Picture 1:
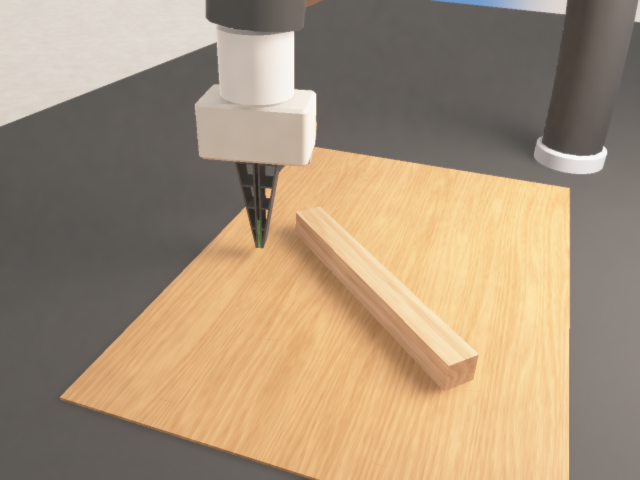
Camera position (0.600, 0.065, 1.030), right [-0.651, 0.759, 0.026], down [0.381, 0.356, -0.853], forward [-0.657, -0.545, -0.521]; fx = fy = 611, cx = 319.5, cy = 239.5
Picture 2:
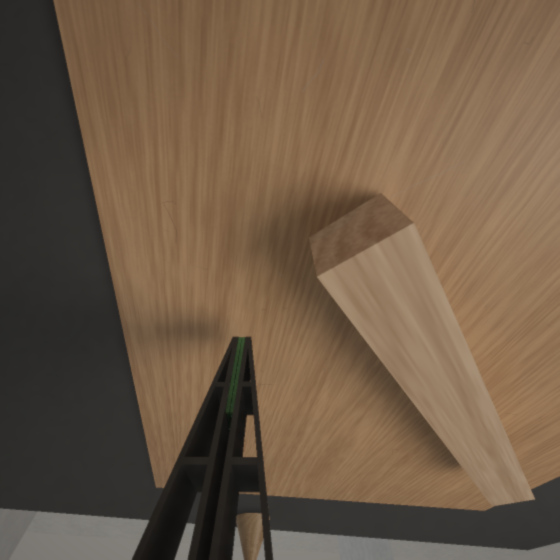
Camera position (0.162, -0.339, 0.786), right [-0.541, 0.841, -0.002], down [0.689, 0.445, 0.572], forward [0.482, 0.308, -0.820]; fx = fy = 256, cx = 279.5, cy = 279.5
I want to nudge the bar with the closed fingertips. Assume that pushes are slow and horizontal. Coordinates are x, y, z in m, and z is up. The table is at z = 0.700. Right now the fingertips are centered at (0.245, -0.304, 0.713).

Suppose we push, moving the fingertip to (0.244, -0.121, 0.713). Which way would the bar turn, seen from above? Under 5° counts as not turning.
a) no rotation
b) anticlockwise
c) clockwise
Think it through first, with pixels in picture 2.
The push goes from (243, 350) to (493, 451).
In picture 2, it goes mostly right.
The center of mass is at (458, 410).
The push's line passes below the center of mass.
Pushing right, below the center of mass, turns it counterclockwise.
Answer: b
